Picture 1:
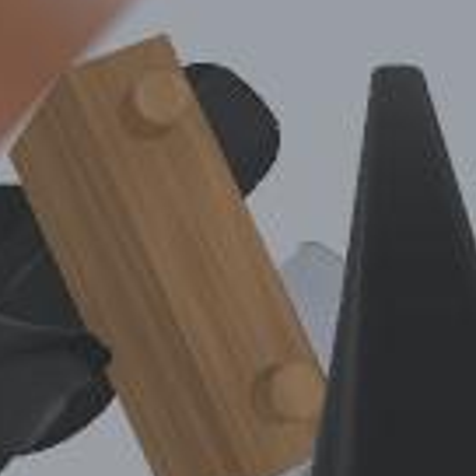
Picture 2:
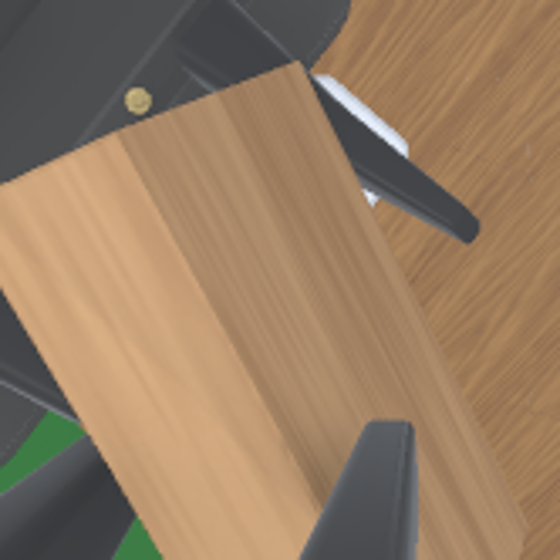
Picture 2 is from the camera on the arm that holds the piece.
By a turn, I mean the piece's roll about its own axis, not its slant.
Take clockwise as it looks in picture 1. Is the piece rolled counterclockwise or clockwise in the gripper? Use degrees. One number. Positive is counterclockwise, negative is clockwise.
-24

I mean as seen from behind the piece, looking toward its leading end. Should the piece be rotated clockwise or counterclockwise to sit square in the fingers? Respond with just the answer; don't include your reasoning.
Clockwise

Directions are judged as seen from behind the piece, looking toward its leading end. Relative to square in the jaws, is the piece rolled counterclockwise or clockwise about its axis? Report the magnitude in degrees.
24° counterclockwise

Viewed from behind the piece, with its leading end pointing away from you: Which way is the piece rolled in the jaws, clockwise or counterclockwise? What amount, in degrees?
24° counterclockwise
